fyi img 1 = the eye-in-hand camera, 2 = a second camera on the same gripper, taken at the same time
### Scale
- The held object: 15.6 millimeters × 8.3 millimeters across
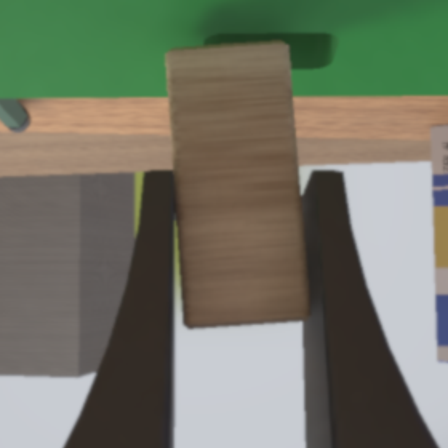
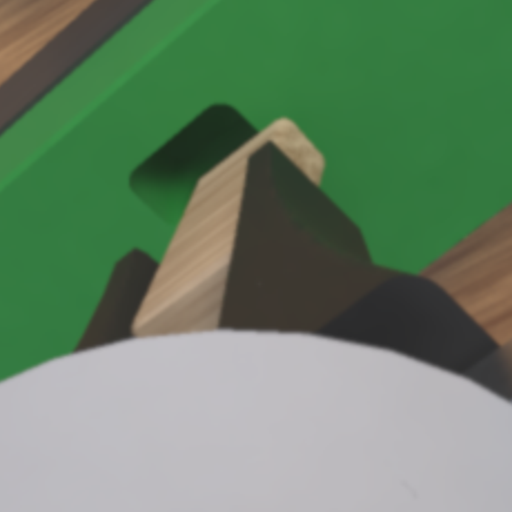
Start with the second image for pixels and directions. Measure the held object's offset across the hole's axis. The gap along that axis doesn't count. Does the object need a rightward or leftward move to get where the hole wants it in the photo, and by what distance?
Leftward, 7.9 mm
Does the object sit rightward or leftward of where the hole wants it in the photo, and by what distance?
Rightward, 7.9 mm
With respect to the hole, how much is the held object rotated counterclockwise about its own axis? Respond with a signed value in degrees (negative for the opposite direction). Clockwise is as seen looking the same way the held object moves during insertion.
-0.8
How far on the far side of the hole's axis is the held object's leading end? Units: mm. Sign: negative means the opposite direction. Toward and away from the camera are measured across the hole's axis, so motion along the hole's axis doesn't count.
-0.5
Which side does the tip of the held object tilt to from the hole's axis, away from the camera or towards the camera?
Away
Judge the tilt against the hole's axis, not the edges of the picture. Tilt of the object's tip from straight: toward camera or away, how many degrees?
Away, 5.0°
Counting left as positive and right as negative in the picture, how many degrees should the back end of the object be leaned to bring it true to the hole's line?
-9.8°
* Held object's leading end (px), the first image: [225, 52]
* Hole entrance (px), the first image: [269, 52]
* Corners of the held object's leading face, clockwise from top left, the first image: [169, 47], [284, 40], [278, 56], [170, 63]
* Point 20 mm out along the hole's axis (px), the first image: [273, 192]
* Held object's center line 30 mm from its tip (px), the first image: [243, 285]
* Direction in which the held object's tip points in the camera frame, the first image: [-0.07, -0.99, 0.13]
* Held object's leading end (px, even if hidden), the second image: [261, 172]
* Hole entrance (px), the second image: [198, 165]
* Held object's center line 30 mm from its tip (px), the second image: [217, 295]
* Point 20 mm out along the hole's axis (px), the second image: [194, 254]
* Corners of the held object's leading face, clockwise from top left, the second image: [200, 183], [285, 119], [322, 161], [237, 225]
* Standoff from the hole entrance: 2.6 mm
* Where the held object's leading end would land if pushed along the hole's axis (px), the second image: [260, 162]
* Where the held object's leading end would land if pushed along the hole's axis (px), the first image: [225, 34]
